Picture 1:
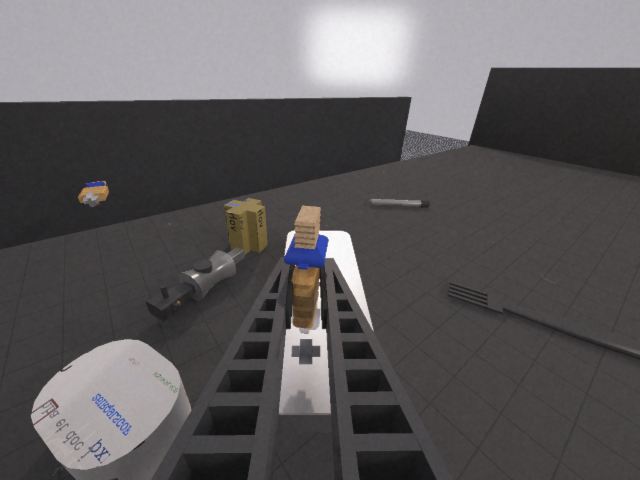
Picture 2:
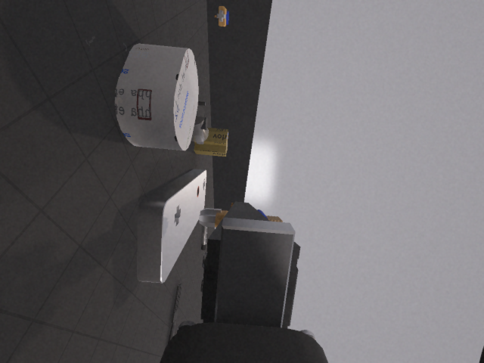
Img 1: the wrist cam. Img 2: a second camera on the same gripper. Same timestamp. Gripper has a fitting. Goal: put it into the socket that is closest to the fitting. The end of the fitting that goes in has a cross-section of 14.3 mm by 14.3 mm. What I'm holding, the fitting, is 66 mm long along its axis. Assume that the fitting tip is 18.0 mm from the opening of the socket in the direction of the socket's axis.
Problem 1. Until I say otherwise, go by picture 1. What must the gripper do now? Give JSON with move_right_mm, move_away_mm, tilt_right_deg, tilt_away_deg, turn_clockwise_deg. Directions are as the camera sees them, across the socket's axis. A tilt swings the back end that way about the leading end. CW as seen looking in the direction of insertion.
{"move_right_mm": 0.0, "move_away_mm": -1.6, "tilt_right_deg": 0, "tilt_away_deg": 0, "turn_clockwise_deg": -9}

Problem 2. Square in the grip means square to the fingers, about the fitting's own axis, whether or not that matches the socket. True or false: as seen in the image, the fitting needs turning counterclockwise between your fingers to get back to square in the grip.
True
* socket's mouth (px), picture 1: (305, 351)
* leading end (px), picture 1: (306, 326)
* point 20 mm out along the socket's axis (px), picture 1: (306, 326)
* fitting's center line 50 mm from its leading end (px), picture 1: (307, 247)
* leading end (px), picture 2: (200, 216)
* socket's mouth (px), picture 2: (177, 215)
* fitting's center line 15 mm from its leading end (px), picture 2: (218, 218)
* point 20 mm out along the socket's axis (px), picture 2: (202, 217)
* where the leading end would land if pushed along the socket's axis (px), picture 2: (178, 214)
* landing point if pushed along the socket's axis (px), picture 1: (306, 348)
